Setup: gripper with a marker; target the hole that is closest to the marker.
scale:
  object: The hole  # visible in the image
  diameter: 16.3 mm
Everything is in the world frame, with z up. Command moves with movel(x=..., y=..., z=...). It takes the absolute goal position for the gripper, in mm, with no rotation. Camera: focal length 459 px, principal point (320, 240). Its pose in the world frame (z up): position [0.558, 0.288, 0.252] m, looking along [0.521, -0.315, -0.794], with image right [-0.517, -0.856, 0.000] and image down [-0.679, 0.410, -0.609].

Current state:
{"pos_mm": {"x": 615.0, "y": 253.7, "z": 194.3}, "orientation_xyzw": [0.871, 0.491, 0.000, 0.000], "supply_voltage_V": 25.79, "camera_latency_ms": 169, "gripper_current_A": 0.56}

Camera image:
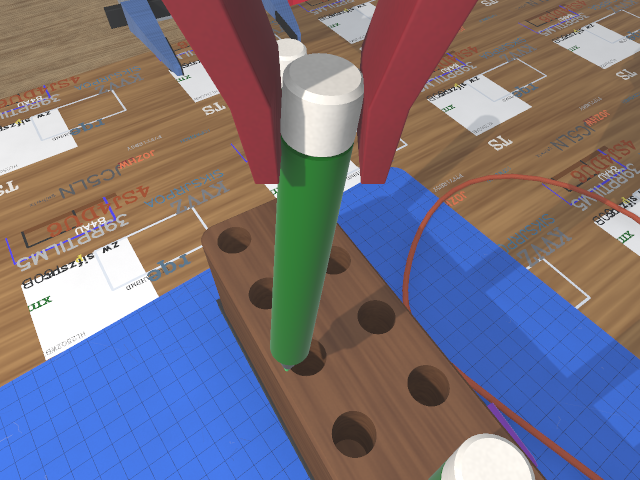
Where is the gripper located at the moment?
{"x": 615.0, "y": 253.7, "z": 194.3}
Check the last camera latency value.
169 ms
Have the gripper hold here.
movel(x=615.0, y=253.7, z=194.3)
